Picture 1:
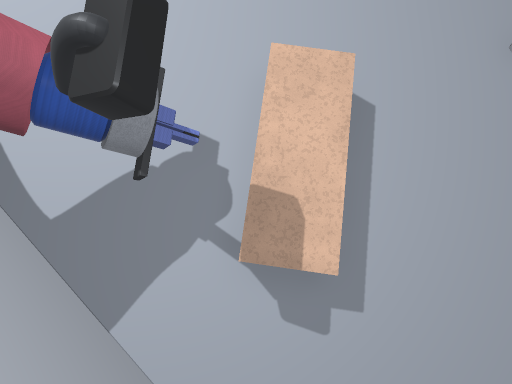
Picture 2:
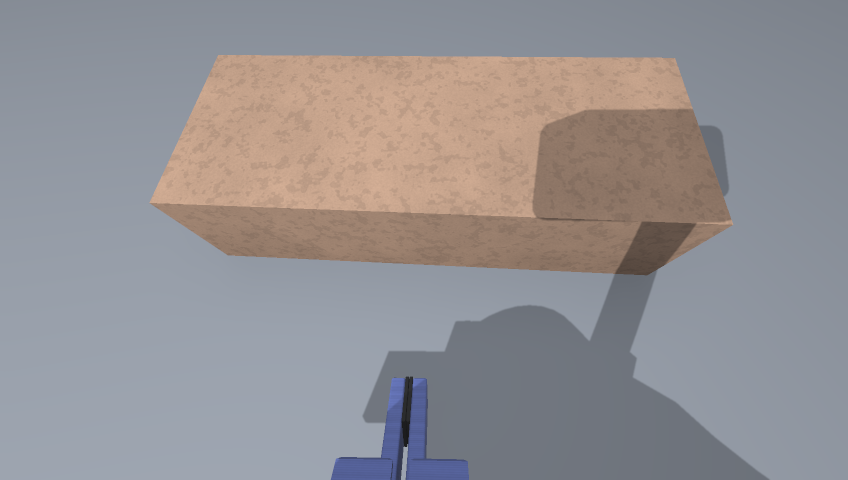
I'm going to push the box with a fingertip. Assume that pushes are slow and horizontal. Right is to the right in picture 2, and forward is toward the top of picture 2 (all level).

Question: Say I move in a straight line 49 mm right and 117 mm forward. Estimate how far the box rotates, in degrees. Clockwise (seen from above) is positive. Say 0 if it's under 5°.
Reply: -30
